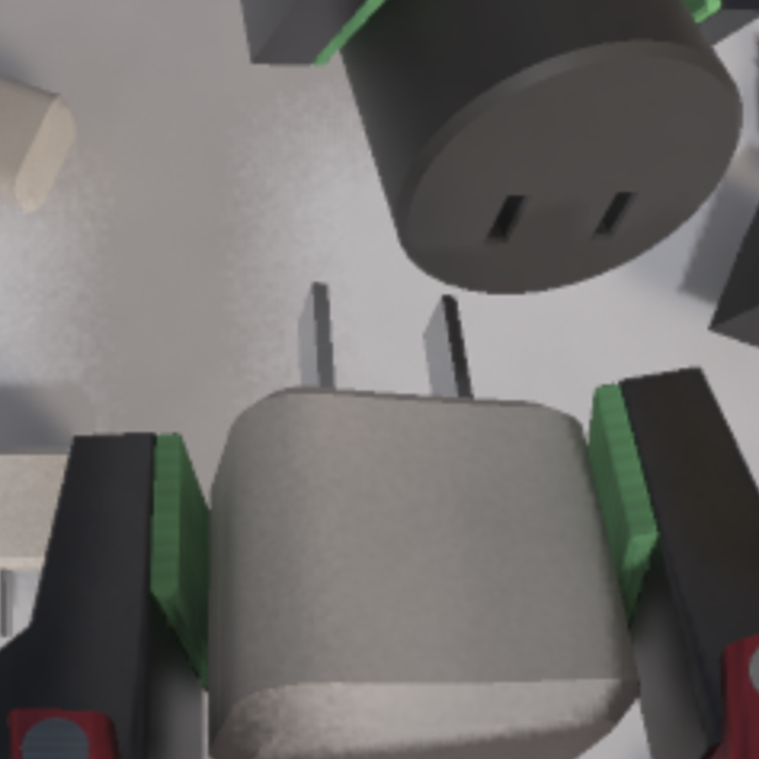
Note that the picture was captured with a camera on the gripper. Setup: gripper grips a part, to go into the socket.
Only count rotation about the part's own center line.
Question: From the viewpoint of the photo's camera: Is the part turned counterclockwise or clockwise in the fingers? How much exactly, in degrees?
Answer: 19° clockwise
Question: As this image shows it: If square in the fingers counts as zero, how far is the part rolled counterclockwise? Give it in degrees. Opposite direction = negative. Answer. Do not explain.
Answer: -19
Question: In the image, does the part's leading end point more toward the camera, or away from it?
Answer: away
